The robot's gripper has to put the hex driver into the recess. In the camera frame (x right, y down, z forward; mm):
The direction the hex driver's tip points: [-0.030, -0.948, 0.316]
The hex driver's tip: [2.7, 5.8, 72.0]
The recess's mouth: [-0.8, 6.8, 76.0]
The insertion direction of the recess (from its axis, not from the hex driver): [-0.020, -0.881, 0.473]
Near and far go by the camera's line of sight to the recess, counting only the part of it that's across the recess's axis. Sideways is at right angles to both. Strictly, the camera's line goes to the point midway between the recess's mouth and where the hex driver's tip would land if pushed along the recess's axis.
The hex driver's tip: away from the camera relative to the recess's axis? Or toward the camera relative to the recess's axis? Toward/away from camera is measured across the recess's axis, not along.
toward
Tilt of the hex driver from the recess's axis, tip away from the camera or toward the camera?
toward
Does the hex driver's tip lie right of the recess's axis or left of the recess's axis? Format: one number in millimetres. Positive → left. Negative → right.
-3.6
